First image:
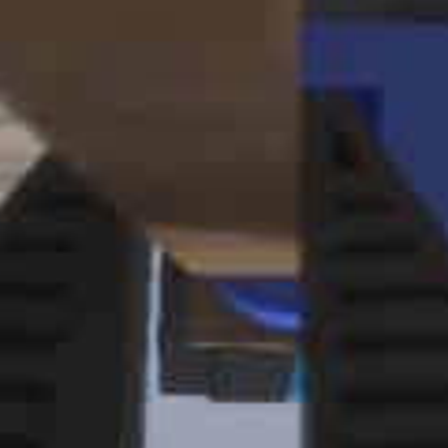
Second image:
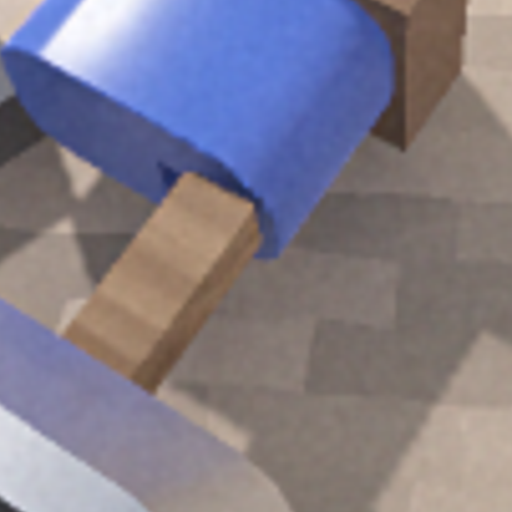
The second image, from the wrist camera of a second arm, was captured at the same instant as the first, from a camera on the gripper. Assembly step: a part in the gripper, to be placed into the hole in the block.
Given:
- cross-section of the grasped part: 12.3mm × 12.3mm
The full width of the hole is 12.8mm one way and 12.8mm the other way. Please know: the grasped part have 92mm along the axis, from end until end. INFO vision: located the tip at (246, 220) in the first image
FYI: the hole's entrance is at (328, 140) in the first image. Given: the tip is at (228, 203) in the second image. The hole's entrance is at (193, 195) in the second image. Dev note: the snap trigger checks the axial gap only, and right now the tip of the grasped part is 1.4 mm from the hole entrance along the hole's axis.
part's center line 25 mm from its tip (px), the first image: (233, 186)
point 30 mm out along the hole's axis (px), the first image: (335, 76)
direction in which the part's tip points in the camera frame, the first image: [-0.04, 0.28, 0.96]
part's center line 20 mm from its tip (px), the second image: (151, 307)
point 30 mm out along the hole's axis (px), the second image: (79, 345)
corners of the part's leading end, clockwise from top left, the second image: (195, 171), (253, 204), (260, 234), (205, 202)
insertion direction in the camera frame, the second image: [0.54, -0.74, 0.39]
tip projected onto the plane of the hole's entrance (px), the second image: (233, 196)
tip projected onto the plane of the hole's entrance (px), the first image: (246, 221)
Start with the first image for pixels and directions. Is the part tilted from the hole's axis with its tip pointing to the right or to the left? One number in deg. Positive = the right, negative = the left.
0
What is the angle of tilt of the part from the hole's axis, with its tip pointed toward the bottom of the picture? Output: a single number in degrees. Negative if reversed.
0
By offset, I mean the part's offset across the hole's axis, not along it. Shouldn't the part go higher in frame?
Yes
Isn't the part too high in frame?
No
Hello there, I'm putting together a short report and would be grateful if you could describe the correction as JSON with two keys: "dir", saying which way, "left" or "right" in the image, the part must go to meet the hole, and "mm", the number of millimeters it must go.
{"dir": "right", "mm": 9.3}
